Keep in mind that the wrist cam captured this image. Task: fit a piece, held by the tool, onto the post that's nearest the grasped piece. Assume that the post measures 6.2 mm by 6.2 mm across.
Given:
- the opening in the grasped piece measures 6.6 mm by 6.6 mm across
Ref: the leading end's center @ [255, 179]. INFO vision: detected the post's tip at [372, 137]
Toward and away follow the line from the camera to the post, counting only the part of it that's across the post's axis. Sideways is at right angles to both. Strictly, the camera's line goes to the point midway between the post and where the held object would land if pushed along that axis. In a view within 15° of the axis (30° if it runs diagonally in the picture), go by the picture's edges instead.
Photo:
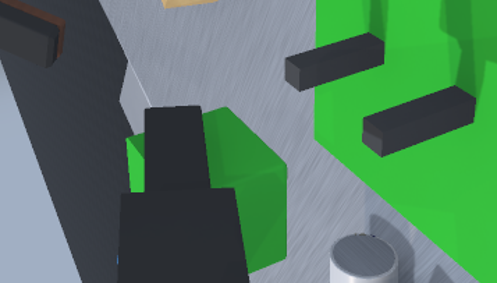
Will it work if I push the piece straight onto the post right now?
Yes. It's lined up and straight, so push it straight on.
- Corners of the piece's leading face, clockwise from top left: [225, 103], [288, 163], [287, 261], [228, 193]
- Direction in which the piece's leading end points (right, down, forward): [0.91, -0.22, 0.36]
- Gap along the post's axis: 27.9 mm
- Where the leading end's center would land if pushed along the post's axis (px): [372, 137]
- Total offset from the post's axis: 0.0 mm
